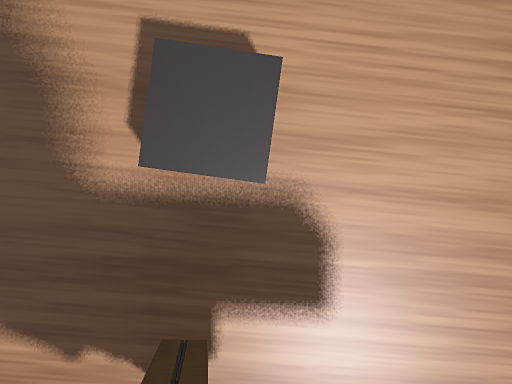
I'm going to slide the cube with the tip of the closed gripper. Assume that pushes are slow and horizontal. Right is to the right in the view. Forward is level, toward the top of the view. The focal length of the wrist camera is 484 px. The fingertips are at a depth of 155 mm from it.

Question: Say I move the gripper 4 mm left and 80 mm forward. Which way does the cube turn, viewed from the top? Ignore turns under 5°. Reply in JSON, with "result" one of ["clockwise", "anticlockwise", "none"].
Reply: {"result": "clockwise"}

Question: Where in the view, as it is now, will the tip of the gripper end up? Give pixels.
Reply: (170, 124)

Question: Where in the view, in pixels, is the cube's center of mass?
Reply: (213, 118)
